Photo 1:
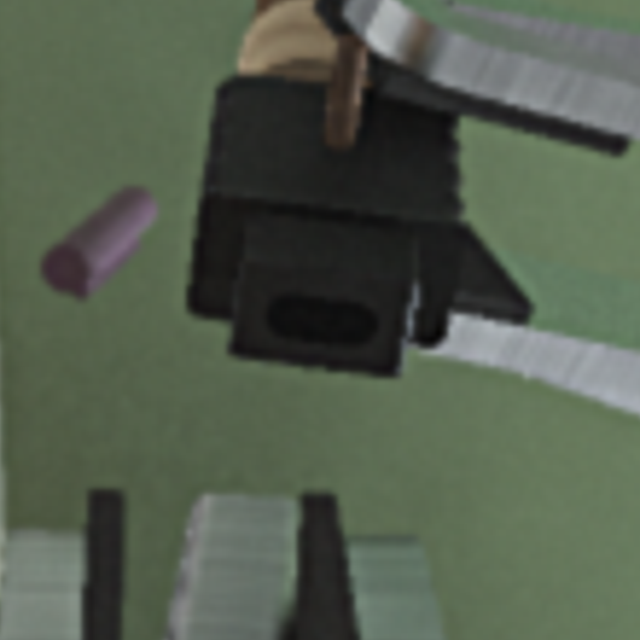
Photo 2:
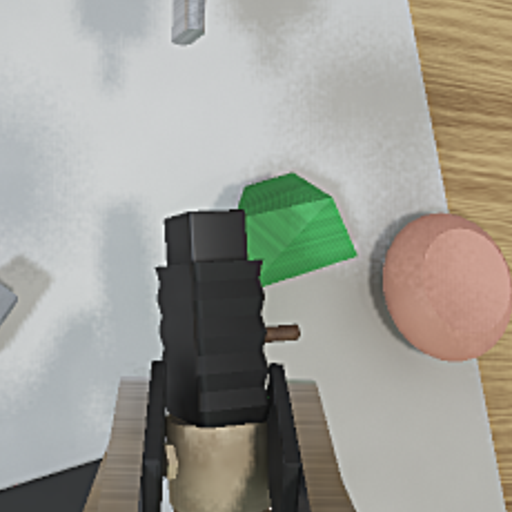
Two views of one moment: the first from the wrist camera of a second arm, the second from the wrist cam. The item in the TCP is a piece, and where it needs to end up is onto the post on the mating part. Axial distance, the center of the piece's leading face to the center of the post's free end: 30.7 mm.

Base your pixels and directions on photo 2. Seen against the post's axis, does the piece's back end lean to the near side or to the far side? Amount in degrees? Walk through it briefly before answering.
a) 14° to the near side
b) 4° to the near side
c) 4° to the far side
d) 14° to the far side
Leading end at [203, 213]
50 mm back along its center line: [219, 503]
If it were straight, that would be at [196, 508]
The difference has a component of 4.0 px to the far side
At about 1.17 px/mm, that's 4.0 / 1.17 = 3.4 mm
Its back end leans asin(3.4 / 50) = 4° that way, so its leading end points to the near side
Answer: c
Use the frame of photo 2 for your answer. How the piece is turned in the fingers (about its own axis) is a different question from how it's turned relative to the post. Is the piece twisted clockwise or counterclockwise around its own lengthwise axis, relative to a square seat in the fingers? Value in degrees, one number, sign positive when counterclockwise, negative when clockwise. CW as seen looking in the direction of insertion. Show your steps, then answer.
Across its leading end, its midline runs from [174, 215] to [230, 212]
Square in the fingers, that would run from [173, 215] to [232, 212]
So it's rolled about 17° clockwise
Answer: -17
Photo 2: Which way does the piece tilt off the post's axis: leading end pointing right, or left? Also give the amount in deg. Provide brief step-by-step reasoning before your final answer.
Leading end at [203, 213]
50 mm back along its center line: [219, 503]
If it were straight, that would be at [196, 508]
The difference has a component of 23.7 px right
At about 5.82 px/mm, that's 23.7 / 5.82 = 4.1 mm
Its back end leans asin(4.1 / 50) = 5° that way, so its leading end points left
Answer: left, 5°
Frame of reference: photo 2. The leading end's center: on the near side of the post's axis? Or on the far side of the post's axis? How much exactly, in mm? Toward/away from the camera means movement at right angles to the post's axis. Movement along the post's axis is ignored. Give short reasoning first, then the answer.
Photo 2: leading end at [203, 213], post at [187, 37]
Photo 1: leading end at [321, 320], post at [251, 519]
Let g be the gap along the axis, d the offset away from photo 2's camera, and s the offset to the right in photo 2
s ≈ 3.2 mm
In photo 2 it looks 28.3 mm out along the axis: 0.95 g + 0.32 d = 28.3
In photo 1 it looks 3.1 mm across the axis (right is positive): -0.96 d + 0.29 s = 3.1
Solving: g = 30.6 mm, d = -2.3 mm
Answer: near side, 2.3 mm
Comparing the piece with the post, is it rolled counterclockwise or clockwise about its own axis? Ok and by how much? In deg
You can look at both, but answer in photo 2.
counterclockwise, 5°
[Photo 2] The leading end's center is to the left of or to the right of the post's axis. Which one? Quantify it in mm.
right, 3.2 mm
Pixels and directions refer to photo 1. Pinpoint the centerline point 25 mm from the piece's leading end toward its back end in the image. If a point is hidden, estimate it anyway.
[328, 185]
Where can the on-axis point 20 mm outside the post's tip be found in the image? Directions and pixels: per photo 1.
[271, 397]
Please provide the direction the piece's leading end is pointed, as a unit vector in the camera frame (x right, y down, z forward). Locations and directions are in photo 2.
[-0.06, -1.00, -0.07]
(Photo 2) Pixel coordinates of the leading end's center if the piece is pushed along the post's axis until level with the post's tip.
[207, 33]
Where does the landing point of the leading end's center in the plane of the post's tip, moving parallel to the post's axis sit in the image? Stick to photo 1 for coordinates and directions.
[298, 497]
